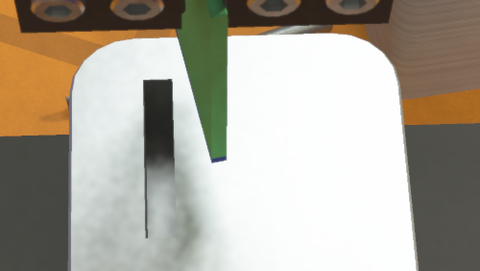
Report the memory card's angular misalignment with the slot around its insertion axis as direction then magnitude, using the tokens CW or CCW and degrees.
CCW 11

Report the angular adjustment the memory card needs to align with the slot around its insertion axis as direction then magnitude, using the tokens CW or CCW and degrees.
CW 11

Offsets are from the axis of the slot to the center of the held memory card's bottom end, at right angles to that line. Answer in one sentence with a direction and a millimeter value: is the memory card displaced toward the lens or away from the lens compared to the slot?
It is displaced 4.7 mm away from the lens.

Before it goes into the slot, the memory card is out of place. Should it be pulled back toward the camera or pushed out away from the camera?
Pulled back

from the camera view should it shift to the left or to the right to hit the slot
to the left

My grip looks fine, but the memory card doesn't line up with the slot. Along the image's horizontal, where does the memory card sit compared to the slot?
To the right of it.

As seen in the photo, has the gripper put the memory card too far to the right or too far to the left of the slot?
It has put it too far to the right.
